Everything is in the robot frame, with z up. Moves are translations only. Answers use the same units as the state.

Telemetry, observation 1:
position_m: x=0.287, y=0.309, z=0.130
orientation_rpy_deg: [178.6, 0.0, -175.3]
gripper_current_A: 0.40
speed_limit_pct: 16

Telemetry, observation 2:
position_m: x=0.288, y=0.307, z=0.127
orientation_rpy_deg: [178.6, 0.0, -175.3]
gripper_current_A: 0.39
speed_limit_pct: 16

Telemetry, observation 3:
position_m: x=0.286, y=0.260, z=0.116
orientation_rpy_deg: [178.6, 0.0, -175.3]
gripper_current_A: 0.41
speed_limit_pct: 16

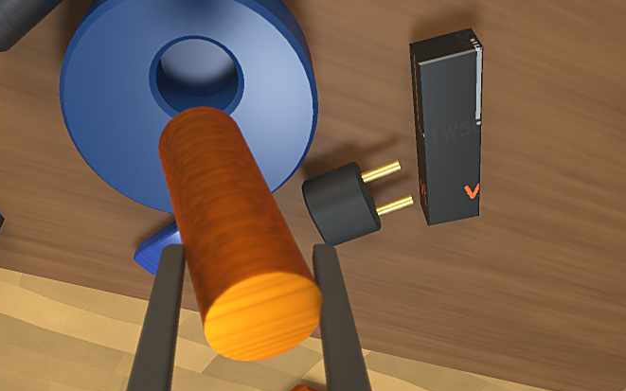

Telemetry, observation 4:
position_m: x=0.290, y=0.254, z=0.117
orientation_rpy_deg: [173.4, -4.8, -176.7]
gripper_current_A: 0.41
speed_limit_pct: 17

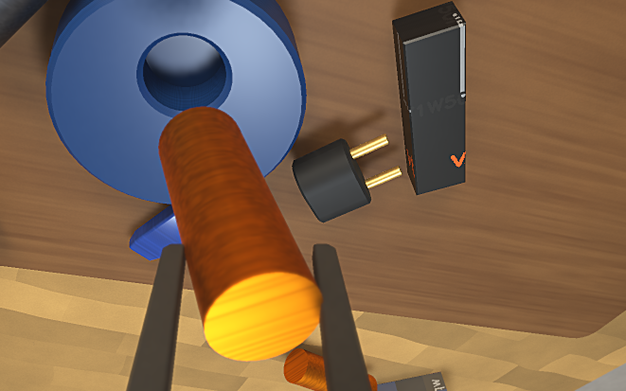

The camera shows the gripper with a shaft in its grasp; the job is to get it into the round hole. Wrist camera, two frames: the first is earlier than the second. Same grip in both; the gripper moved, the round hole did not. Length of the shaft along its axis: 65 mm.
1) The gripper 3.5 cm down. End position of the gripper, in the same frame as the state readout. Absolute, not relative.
x=0.290, y=0.254, z=0.082
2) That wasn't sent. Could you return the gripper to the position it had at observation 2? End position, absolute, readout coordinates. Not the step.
x=0.288, y=0.307, z=0.127
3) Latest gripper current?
0.41 A
